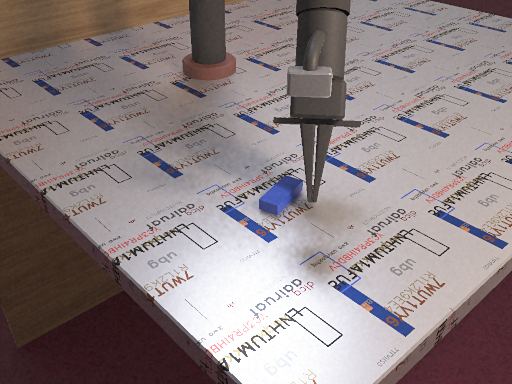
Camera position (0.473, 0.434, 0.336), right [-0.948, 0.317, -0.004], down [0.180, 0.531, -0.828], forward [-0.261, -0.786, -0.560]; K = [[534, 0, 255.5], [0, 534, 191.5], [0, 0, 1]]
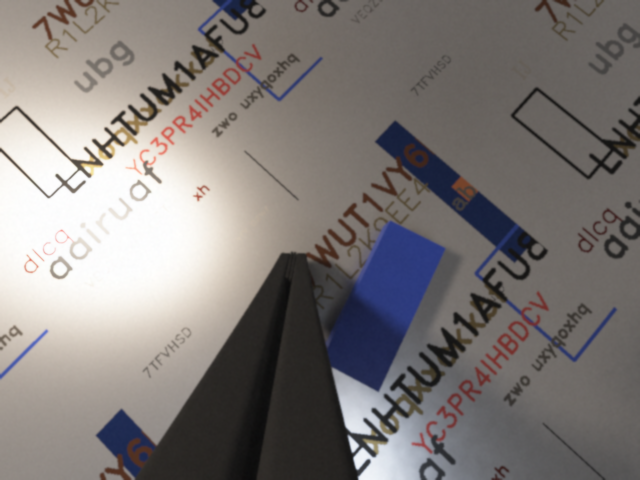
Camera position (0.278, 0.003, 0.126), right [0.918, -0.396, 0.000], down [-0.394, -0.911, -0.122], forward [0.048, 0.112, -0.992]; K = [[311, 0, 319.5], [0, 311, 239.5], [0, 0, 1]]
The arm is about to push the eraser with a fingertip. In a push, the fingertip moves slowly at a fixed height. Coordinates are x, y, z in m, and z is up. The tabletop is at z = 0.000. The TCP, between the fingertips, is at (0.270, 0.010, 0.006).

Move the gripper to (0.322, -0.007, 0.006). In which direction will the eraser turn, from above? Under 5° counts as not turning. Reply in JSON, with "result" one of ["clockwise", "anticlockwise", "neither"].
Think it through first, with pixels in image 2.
The push goes from (294, 269) to (437, 257).
In image 2, it goes mostly right.
The center of mass is at (381, 302).
The push's line passes above the center of mass.
Pushing right, above the center of mass, turns it clockwise.
Answer: {"result": "clockwise"}
